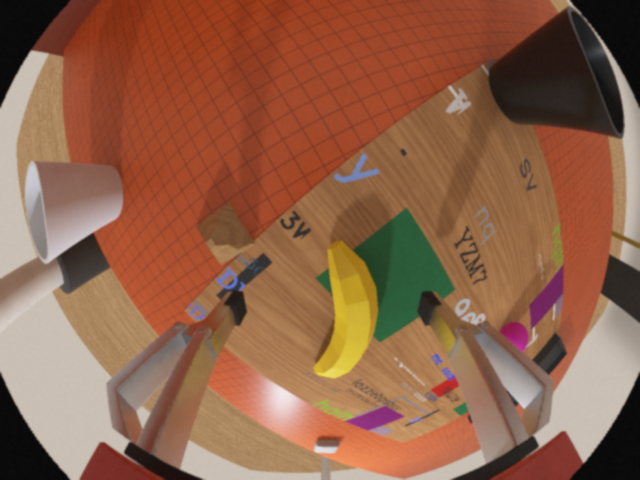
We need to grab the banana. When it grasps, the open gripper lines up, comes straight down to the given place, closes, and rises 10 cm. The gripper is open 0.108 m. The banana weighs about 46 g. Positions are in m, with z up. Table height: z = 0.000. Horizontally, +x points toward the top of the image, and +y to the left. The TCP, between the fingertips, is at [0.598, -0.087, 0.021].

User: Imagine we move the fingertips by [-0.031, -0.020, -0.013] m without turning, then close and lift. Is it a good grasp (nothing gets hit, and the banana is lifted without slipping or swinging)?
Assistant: Yes

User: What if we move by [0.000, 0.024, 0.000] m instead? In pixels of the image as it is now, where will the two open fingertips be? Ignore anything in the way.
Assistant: [212, 298] and [382, 304]

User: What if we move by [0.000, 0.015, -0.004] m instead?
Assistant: [227, 296] and [395, 300]
